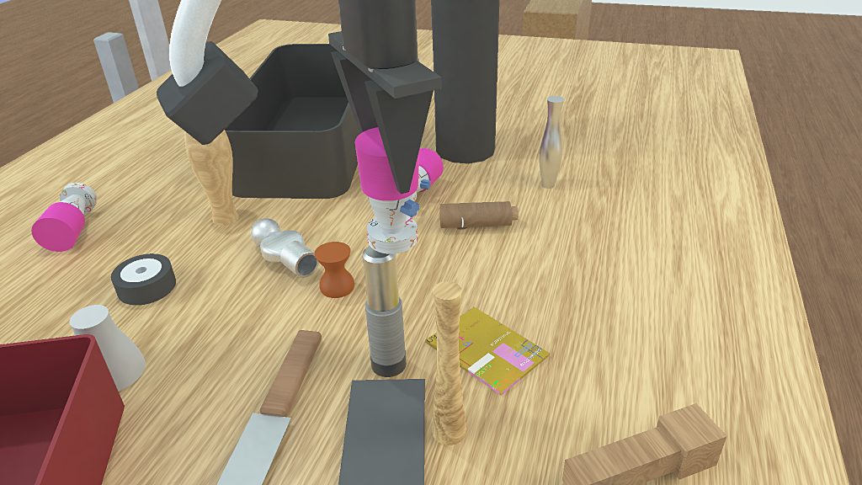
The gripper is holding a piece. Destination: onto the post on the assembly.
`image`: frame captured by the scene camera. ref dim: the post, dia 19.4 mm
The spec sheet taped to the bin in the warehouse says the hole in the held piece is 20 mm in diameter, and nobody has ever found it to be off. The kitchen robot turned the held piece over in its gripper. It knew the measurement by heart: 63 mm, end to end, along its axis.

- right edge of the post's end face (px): (392, 249)
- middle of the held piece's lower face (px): (392, 239)
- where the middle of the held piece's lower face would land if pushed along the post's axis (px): (393, 247)
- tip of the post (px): (378, 250)
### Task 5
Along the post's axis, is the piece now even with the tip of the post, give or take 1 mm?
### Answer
no
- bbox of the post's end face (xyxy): [365, 242, 392, 258]
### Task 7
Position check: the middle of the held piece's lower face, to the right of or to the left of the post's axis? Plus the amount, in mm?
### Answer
right, 8.4 mm
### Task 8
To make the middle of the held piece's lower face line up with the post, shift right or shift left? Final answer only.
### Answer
left
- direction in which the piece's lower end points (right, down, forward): [0.01, 0.80, 0.59]
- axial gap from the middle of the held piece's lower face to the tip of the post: 5.6 mm
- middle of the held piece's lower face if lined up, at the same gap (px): (378, 242)
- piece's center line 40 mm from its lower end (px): (389, 179)
